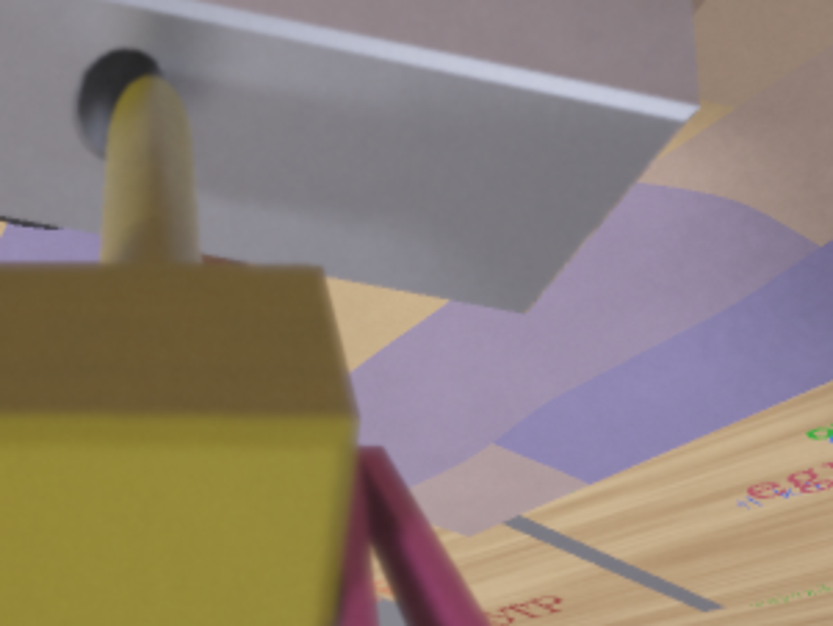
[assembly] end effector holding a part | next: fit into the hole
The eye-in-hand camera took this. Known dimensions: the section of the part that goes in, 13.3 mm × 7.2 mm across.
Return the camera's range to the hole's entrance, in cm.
11.5 cm
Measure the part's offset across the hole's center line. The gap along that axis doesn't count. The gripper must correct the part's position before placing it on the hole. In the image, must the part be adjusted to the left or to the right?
To the left
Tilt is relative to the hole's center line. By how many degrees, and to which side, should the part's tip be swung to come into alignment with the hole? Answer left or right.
2 degrees, right
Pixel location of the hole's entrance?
(121, 109)
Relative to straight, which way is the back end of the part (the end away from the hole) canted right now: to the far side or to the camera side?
Camera side
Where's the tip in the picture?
(149, 155)
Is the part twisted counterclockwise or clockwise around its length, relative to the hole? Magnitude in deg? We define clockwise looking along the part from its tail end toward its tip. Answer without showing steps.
Counterclockwise, 10°
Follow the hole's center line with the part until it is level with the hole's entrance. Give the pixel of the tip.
(155, 112)
